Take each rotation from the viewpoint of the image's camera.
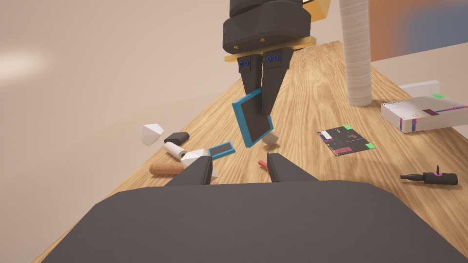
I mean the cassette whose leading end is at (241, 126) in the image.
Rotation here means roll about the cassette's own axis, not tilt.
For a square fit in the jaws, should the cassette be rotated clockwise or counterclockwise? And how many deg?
clockwise, 2°

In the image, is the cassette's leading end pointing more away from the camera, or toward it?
toward
